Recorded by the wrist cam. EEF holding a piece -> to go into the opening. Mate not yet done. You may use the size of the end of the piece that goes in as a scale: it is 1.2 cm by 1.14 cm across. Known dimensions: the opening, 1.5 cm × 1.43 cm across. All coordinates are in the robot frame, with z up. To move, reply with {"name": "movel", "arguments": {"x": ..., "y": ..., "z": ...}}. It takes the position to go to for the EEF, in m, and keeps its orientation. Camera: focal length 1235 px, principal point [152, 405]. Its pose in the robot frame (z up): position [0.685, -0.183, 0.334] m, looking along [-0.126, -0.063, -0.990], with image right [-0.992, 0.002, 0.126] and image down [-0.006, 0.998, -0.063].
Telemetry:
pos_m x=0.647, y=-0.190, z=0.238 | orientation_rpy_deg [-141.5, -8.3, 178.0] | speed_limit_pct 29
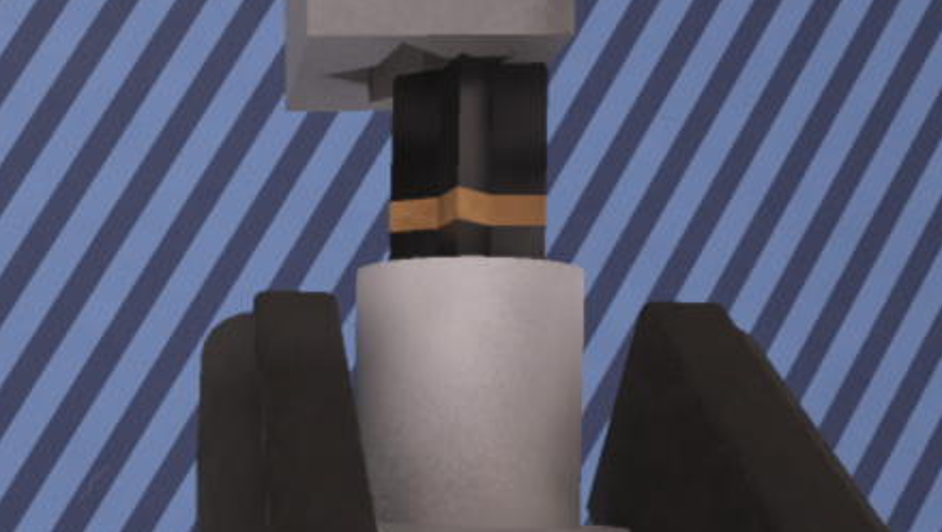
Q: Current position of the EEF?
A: x=0.647, y=-0.190, z=0.238

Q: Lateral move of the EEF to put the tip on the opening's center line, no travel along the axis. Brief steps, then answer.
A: Now at x=0.647, y=-0.190, z=0.238
Move by x=0.004, y=0.000, z=-0.002
x: 0.647 + 0.004 = 0.651
y: -0.190 + 0.000 = -0.190
z: 0.238 - 0.002 = 0.236
=> {"name": "movel", "arguments": {"x": 0.651, "y": -0.190, "z": 0.236}}
